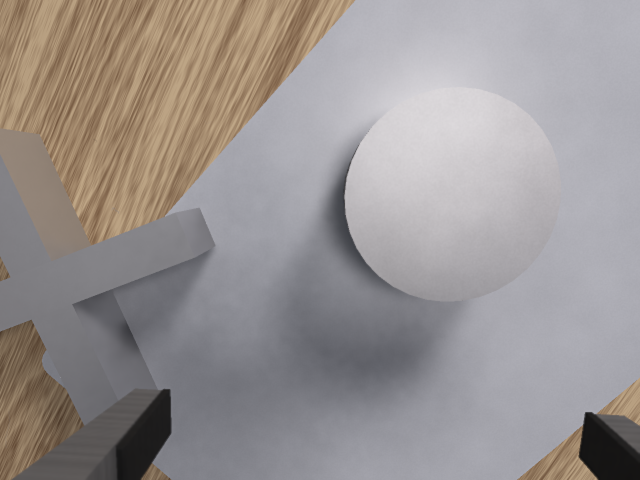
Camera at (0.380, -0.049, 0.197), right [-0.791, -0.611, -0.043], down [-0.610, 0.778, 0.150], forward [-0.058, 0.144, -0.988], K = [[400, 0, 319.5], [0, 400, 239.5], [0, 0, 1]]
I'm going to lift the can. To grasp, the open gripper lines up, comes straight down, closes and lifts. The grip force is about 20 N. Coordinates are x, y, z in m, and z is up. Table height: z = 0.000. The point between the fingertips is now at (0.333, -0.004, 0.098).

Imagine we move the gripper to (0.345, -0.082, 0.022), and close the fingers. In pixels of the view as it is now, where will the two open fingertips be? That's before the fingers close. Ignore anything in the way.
(321, 165) and (580, 173)

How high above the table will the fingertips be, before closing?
0.022 m

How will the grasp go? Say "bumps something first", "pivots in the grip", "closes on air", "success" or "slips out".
success

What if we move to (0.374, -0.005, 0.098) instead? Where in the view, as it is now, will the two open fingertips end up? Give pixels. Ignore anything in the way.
(48, 317) and (463, 337)

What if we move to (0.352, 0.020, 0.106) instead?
(47, 452) and (475, 478)

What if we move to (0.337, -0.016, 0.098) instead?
(182, 369) and (600, 391)

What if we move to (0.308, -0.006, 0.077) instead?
(263, 414) and (603, 433)
